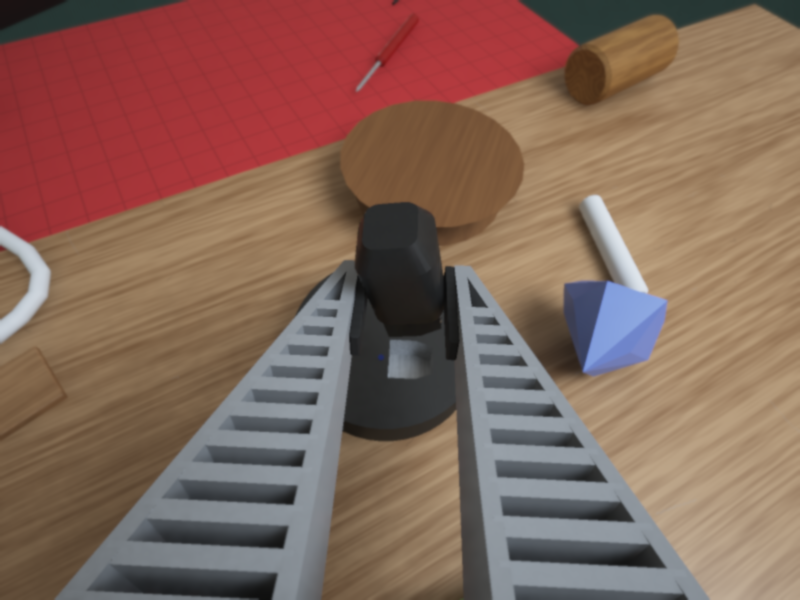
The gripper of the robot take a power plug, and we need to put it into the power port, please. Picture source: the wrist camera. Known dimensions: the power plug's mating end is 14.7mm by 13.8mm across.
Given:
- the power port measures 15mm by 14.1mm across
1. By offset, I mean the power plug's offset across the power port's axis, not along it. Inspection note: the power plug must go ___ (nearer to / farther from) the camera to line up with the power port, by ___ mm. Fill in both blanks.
Farther from, 0.8 mm
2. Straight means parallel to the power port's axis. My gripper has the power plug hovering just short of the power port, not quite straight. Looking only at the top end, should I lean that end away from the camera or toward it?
Away from the camera.
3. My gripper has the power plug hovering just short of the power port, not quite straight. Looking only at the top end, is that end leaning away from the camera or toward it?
Toward the camera.
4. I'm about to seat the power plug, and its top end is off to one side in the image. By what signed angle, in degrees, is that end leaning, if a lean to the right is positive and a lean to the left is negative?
-10°
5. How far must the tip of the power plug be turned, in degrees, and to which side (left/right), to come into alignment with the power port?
10 degrees, left
